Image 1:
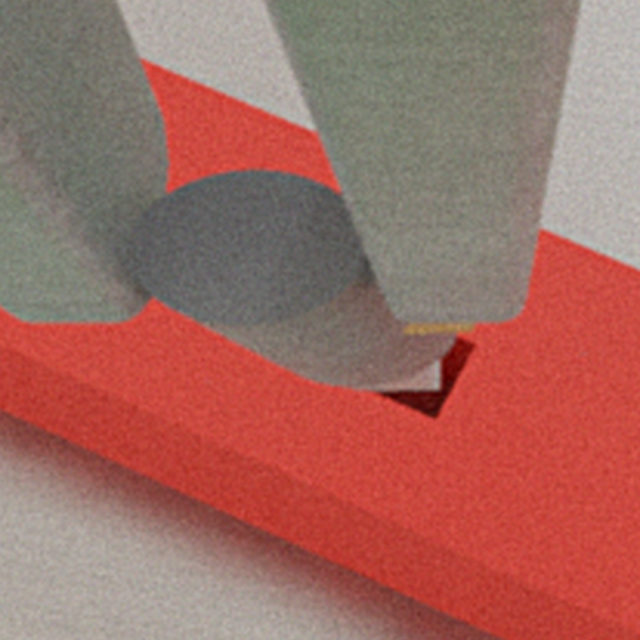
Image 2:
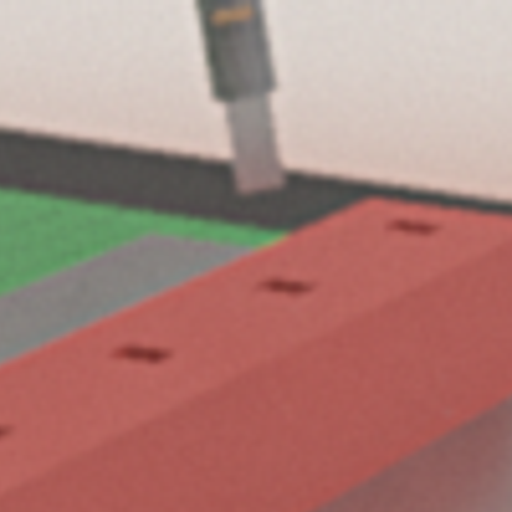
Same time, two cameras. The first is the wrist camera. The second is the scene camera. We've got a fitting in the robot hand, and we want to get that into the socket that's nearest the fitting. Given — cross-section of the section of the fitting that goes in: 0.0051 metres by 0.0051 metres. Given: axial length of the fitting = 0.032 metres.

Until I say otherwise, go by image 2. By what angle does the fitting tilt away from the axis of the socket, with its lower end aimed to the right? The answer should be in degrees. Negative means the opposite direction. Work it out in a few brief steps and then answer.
Lower end at (261, 187)
10 mm back along its center line: (245, 95)
If it were straight, that would be at (266, 95)
The difference has a component of 20.8 px to the left
At about 9.13 px/mm, that's 20.8 / 9.13 = 2.3 mm
Its rear end leans asin(2.3 / 10) = 13° that way, so its lower end points to the right
Answer: 13
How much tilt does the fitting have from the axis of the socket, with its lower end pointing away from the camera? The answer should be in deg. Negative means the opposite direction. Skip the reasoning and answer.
-5
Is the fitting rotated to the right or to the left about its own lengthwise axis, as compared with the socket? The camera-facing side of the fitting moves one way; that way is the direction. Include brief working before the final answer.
Across its lower end, its midline runs from (238, 191) to (284, 182)
Matched to the socket, that would run from (240, 189) to (282, 184)
So it's rolled about 25° to the right
Answer: right
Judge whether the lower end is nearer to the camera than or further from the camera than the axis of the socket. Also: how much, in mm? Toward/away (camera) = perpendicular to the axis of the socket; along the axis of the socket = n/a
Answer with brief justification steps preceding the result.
Image 2: lower end at (261, 187), socket at (285, 286)
Image 1: lower end at (399, 348), socket at (416, 364)
Let g be the gap along the axis, d the offset away from image 2's camera, and s the offset to the right in image 2
s ≈ -3.2 mm
In image 2 it looks 10.6 mm out along the axis: 0.98 g + 0.21 d = 10.6
In image 1 it looks -0.7 mm across the axis (right is positive): -0.93 d + 0.36 s = -0.7
Solving: g = 10.9 mm, d = -0.5 mm
Answer: 0.5 mm nearer
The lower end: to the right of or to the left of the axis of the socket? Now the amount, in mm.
3.2 mm left
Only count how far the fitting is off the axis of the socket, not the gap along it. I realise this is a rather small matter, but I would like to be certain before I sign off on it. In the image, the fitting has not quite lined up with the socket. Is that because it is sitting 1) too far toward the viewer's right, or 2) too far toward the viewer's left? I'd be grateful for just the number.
2
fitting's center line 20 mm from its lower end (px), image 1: (313, 290)
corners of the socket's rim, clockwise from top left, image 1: (397, 309), (476, 344), (436, 420), (356, 385)
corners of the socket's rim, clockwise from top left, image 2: (251, 288), (271, 278), (319, 285), (299, 294)
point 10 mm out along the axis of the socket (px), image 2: (290, 196)
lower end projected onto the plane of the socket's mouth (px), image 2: (256, 286)
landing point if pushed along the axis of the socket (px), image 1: (419, 411)
